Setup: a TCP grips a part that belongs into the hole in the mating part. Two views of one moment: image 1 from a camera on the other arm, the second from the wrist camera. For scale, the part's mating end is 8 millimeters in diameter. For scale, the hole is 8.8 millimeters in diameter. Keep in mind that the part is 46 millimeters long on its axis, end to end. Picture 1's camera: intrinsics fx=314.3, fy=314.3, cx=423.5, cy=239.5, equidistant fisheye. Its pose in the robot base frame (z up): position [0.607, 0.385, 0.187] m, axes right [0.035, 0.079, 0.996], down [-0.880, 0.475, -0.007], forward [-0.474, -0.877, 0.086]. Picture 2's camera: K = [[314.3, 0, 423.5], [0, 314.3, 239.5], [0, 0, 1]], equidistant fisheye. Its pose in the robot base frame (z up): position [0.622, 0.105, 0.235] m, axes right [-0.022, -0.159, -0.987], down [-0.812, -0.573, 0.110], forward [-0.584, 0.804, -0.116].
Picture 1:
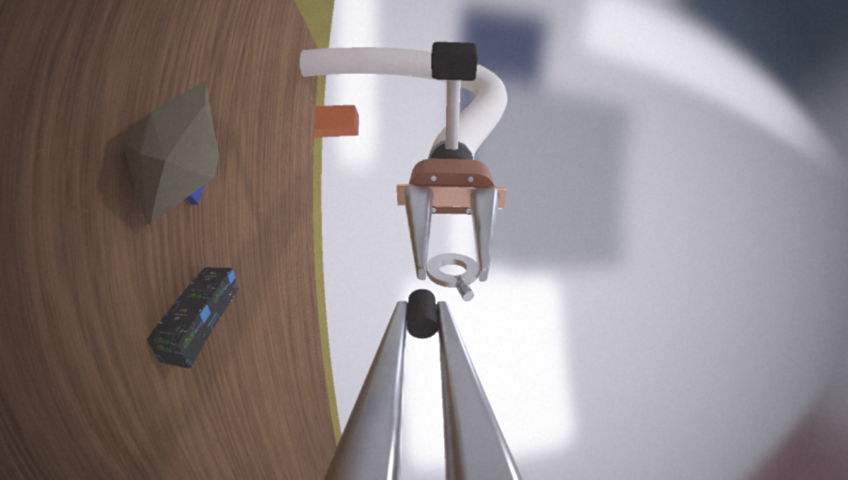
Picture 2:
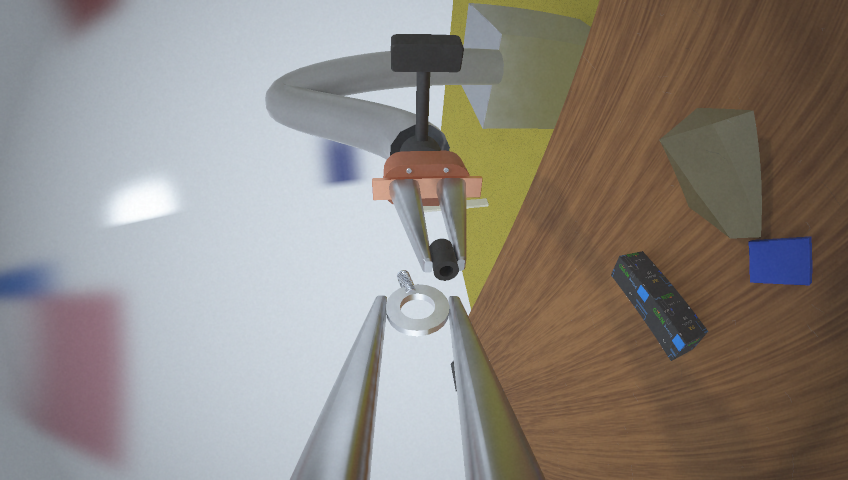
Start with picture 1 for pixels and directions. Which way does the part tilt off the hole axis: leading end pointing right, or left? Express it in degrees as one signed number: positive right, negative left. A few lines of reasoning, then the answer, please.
Leading end at (468, 297)
30 mm back along its center line: (452, 269)
If it were straight, that would be at (462, 268)
The difference has a component of 10.2 px left
At about 1.53 px/mm, that's 10.2 / 1.53 = 6.7 mm
Its rear end leans asin(6.7 / 30) = 13° that way, so its leading end points right
Answer: 13
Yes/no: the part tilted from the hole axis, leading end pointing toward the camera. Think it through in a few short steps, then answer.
Leading end at (468, 297)
30 mm back along its center line: (452, 269)
If it were straight, that would be at (462, 268)
The difference has a component of 1.4 px toward the camera
At about 1.27 px/mm, that's 1.4 / 1.27 = 1.1 mm
Its rear end leans asin(1.1 / 30) = 2° that way, so its leading end points away from the camera
Answer: No
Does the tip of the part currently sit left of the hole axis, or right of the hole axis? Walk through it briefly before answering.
Leading end at (468, 297), hole at (421, 299)
Gap along the axis ≈ 1.0 mm
Pushed straight in, it lands at (469, 298)
Its miss has a component of 47.0 px right
Scale that way ≈ 1.76 px/mm
Offset = 47.0 / 1.76 = 26.7 mm
Answer: Right
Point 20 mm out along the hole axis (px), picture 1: (421, 279)
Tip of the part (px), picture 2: (402, 274)
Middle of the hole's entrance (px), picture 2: (446, 271)
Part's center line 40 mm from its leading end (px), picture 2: (423, 323)
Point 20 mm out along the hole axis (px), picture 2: (451, 294)
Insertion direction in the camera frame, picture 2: [-0.10, -0.58, 0.81]
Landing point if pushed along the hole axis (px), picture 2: (402, 273)
